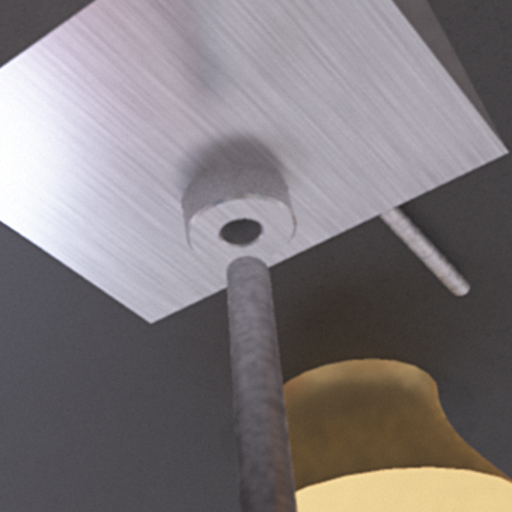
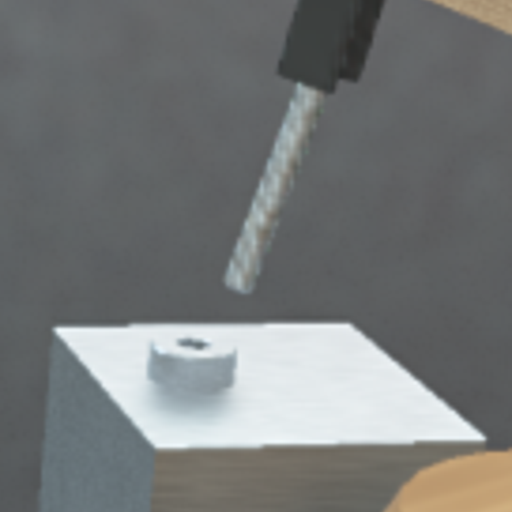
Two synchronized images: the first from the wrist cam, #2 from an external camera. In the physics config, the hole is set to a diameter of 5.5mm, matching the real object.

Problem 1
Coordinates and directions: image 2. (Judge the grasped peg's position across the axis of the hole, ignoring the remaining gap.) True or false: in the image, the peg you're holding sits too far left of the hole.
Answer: False
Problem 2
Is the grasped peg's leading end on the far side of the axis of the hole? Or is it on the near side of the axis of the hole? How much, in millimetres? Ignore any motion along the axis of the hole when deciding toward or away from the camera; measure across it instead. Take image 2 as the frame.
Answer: 0.5 mm to the near side
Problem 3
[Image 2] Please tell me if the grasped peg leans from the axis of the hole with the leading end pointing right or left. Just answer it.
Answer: Left
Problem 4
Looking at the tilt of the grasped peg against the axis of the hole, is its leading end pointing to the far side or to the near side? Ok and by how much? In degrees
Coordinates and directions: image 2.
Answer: 2° to the near side
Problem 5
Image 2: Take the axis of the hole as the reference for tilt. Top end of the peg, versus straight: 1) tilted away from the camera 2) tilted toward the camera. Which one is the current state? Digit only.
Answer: 1
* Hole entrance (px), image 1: [241, 233]
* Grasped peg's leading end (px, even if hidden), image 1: [247, 268]
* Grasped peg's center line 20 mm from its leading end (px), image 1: [258, 401]
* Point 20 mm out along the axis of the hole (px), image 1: [268, 370]
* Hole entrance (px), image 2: [193, 343]
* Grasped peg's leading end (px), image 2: [236, 288]
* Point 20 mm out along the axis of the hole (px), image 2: [205, 224]
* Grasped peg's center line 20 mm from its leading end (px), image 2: [281, 173]
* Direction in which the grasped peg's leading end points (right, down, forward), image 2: [-0.31, 0.90, 0.32]
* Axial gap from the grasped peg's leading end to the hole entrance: 10.0 mm
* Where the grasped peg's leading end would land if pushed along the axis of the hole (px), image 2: [230, 348]
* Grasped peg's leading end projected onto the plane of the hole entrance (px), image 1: [234, 204]
